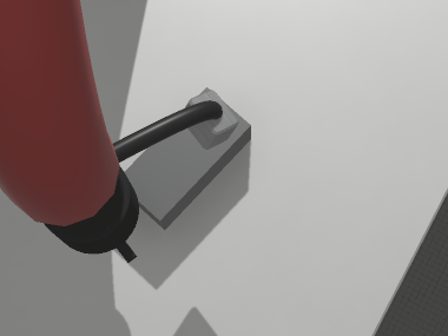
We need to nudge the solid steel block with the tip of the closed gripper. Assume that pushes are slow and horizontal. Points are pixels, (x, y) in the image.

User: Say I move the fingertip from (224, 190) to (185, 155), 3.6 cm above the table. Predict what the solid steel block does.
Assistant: It slides along with almost no turn.
